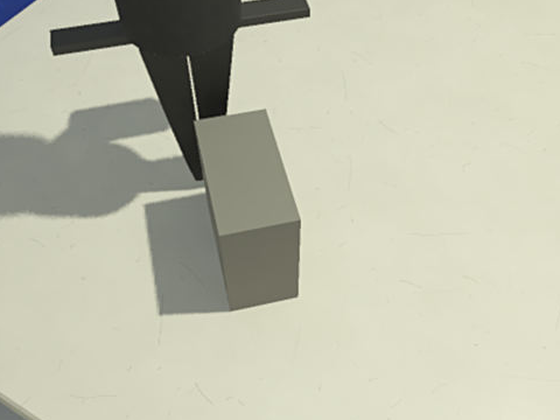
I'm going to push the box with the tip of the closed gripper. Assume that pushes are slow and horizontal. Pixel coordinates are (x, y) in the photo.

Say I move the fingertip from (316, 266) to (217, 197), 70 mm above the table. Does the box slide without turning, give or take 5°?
No.
